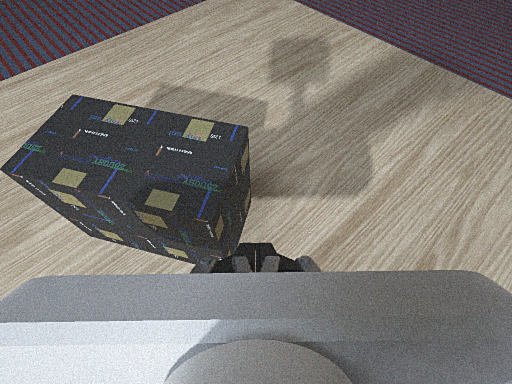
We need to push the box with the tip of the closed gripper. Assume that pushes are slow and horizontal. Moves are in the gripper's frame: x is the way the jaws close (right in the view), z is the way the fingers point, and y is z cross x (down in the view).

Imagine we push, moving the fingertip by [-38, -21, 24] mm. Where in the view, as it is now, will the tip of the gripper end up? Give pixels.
[189, 199]

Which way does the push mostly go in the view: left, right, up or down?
left

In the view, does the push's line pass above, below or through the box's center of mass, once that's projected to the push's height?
Through it

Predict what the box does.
It slides along with almost no turn.
